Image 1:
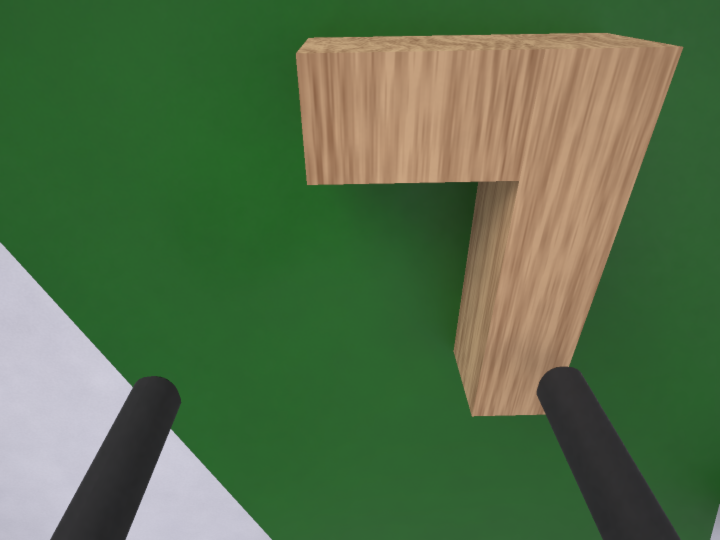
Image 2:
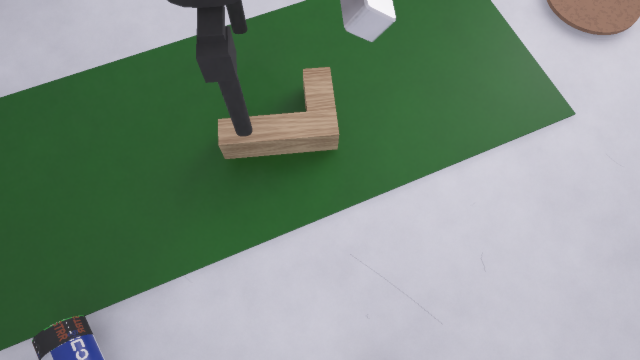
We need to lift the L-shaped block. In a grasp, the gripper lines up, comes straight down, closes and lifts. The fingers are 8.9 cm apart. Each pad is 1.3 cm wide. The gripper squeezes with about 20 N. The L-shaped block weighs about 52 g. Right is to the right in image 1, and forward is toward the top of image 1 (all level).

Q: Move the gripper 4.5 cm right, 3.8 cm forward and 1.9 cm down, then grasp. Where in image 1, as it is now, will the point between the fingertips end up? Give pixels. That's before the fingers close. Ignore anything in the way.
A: [542, 213]

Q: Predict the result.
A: It's held firmly, and lifts cleanly.

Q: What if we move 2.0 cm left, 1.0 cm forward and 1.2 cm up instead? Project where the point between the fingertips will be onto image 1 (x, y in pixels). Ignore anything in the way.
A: [265, 399]
